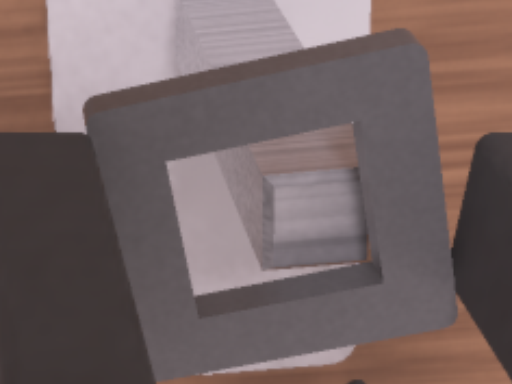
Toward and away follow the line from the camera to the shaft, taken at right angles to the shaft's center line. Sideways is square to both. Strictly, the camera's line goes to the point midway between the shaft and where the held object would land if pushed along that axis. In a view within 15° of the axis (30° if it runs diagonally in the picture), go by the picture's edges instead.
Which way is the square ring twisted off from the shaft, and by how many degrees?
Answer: Counterclockwise, 9°
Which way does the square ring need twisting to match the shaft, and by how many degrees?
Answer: Clockwise, 9°
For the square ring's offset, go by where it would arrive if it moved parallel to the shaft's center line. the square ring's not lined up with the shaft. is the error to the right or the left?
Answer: to the left
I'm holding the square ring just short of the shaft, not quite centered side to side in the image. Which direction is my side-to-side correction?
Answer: Rightward.
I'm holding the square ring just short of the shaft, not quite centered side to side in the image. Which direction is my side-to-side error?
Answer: Leftward.
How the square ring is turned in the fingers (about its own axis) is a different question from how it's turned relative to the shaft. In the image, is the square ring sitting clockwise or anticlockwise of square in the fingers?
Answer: anticlockwise
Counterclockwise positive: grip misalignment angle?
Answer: +15°
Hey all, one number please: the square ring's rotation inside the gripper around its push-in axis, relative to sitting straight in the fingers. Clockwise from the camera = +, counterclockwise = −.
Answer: -15°
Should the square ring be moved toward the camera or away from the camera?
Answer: away from the camera
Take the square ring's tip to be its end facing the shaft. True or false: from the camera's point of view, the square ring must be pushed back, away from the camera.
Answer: True
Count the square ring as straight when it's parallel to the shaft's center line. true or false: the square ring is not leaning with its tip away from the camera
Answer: false
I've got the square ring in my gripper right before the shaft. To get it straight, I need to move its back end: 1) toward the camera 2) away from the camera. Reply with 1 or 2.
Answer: 2
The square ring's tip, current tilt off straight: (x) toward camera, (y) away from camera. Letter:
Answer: y
